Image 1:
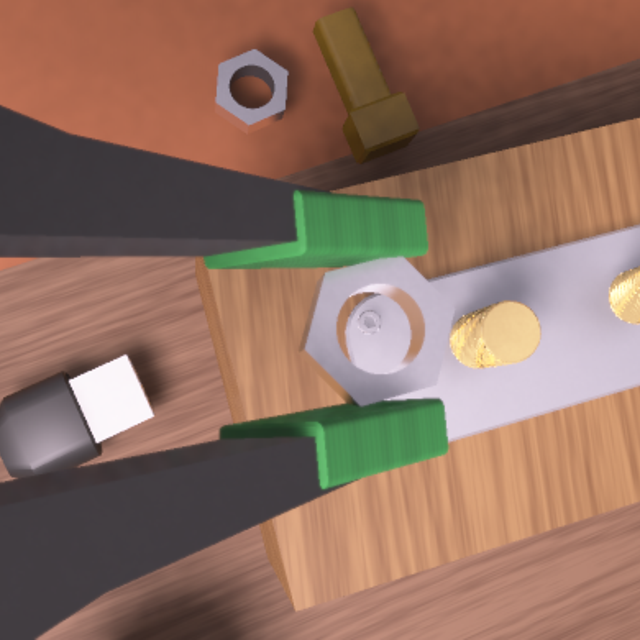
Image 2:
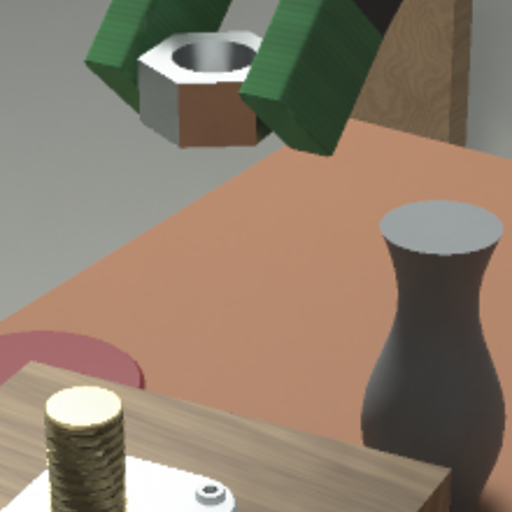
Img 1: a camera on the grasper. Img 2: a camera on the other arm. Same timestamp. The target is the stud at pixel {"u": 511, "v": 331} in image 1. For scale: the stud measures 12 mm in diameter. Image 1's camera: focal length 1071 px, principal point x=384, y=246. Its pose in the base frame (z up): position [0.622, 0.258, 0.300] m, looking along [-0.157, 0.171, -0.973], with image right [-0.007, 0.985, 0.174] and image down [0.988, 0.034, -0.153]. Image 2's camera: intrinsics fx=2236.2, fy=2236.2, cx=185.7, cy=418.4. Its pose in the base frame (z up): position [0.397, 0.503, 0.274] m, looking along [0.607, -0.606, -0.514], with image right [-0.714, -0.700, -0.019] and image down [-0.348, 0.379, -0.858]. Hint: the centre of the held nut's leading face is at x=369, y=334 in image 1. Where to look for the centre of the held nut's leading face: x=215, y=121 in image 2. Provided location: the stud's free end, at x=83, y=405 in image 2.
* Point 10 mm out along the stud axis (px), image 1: x=528, y=327
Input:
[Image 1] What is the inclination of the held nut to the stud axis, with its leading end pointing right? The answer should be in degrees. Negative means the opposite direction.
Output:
0
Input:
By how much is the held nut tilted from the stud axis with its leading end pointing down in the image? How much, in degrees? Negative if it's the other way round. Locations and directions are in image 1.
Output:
0
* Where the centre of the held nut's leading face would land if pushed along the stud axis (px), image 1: x=339, y=347
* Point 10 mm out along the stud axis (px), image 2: x=80, y=345
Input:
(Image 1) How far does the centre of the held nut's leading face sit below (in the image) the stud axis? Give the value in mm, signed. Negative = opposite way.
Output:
3.4
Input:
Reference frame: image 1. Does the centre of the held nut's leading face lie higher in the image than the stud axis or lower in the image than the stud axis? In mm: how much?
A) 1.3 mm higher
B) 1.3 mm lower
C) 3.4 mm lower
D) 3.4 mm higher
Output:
C
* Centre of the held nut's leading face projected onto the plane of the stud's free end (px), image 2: x=218, y=319
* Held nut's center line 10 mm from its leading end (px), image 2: x=214, y=57
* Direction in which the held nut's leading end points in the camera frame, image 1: [-0.17, 0.15, 0.97]
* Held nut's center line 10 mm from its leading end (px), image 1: x=380, y=328
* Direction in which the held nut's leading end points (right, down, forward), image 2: [0.02, 0.86, 0.51]
